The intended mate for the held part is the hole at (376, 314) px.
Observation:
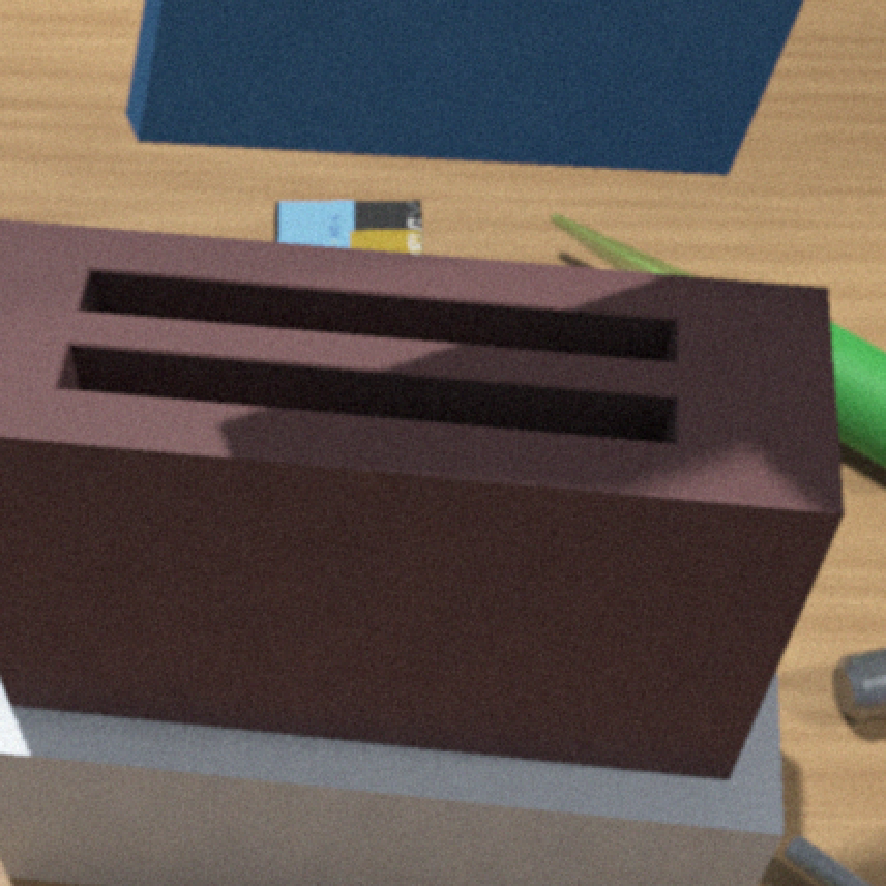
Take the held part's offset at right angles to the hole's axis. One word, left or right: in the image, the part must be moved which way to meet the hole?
left
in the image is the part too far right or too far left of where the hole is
too far right
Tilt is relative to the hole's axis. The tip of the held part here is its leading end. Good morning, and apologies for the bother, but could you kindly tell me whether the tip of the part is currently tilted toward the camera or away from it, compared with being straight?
Toward
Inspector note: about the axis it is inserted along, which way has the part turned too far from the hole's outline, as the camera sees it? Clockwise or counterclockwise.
counterclockwise
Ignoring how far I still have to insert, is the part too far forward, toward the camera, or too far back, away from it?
It's too far back.
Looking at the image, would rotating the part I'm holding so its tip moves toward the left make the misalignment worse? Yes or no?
Yes
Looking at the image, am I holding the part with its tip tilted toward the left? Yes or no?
Yes
